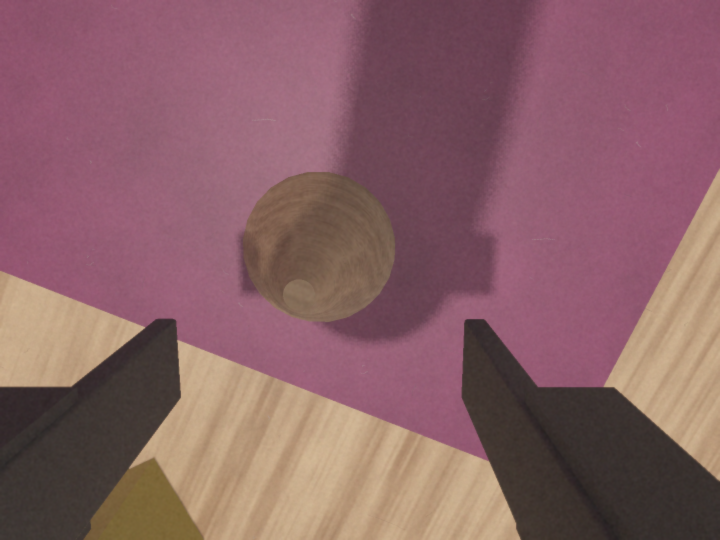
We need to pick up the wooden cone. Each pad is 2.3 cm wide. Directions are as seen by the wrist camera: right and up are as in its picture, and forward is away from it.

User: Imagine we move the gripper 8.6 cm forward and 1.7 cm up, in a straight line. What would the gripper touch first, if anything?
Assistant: Nothing

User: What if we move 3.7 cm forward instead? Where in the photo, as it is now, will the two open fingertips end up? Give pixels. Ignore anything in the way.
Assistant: (214, 342) and (442, 342)

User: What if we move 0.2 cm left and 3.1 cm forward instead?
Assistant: (201, 344) and (438, 344)

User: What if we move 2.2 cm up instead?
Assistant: (178, 277) and (462, 278)

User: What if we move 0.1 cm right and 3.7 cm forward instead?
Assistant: (218, 342) and (447, 342)
